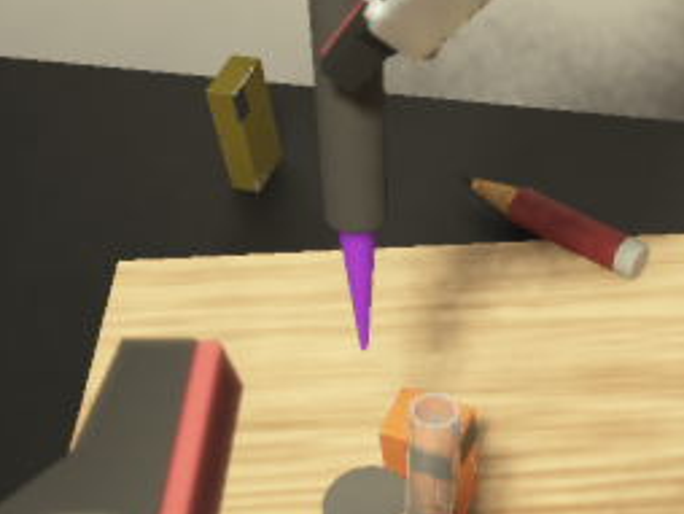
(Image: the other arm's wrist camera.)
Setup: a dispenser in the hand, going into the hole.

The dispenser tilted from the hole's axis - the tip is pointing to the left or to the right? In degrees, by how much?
right, 3 deg
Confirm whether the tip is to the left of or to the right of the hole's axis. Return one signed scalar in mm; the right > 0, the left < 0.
-20.2
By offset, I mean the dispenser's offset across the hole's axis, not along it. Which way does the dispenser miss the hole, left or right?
left
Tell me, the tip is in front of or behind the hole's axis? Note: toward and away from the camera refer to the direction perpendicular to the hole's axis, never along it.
behind
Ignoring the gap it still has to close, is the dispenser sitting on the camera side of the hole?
No
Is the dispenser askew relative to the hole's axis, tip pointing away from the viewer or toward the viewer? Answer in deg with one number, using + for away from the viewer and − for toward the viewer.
0
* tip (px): [364, 348]
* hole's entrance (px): [434, 410]
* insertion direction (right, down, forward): [-0.10, 0.78, 0.62]
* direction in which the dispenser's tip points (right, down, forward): [-0.06, 0.77, 0.63]
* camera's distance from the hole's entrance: 30.4 cm
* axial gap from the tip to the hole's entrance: 0.2 mm
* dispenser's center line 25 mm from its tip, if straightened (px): [364, 279]
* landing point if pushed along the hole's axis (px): [364, 349]
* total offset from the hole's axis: 32.1 mm
